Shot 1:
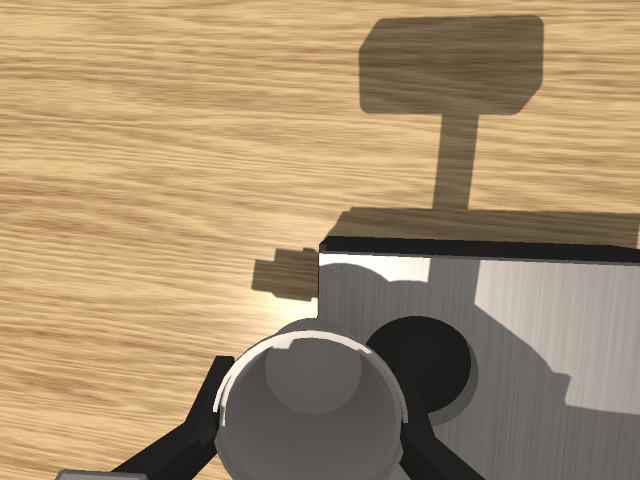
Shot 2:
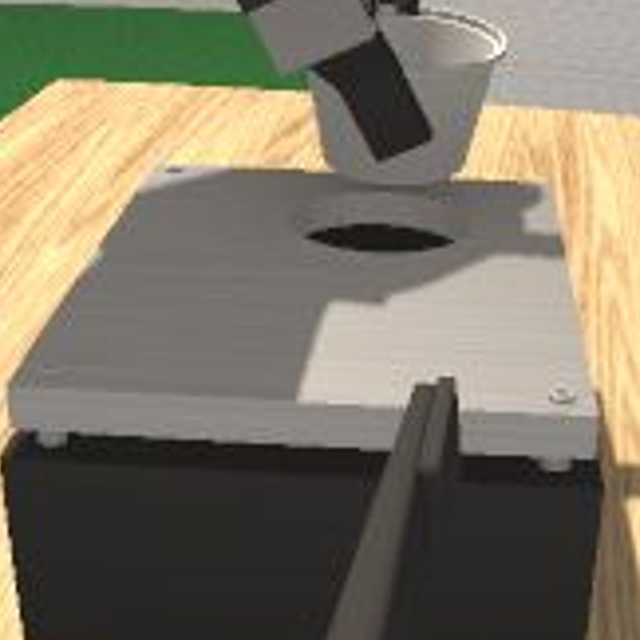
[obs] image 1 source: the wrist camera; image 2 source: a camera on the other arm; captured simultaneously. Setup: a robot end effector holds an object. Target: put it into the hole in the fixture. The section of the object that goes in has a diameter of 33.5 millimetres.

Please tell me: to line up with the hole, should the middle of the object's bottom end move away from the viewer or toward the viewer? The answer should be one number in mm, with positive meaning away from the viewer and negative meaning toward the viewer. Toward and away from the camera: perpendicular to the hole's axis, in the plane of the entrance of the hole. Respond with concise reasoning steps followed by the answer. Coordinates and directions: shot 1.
Shot 1: leading end at (313, 367), hole at (417, 372)
Shot 2: leading end at (394, 156), hole at (380, 220)
Let g be the gap along the axis, d the offset away from shot 1's camera, and s the offset to the right in shot 1
s ≈ -33.9 mm
In shot 1 it looks -9.6 mm out along the axis: 0.47 g + 0.85 d + 0.26 s = -9.6
In shot 2 it looks 15.3 mm out along the axis: 0.94 g - 0.01 d - 0.33 s = 15.3
Solving: g = 4.3 mm, d = -3.3 mm
So: +3.3
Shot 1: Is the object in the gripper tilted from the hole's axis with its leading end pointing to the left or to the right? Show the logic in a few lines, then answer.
Leading end at (313, 367)
20 mm back along its center line: (311, 402)
If it were straight, that would be at (302, 402)
The difference has a component of 8.3 px to the right
At about 3.66 px/mm, that's 8.3 / 3.66 = 2.3 mm
Its rear end leans asin(2.3 / 20) = 7° that way, so its leading end points to the left
So: left
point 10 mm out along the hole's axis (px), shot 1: (422, 389)
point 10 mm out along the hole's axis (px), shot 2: (382, 175)
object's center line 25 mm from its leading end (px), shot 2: (400, 55)
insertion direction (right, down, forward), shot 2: [-0.10, 0.91, 0.41]
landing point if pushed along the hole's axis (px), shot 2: (393, 173)
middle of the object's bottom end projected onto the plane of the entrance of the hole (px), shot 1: (315, 361)
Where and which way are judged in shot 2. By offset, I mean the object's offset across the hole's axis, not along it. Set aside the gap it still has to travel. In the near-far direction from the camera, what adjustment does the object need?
Move it nearer the camera.
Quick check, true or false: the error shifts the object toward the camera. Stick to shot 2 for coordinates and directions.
False
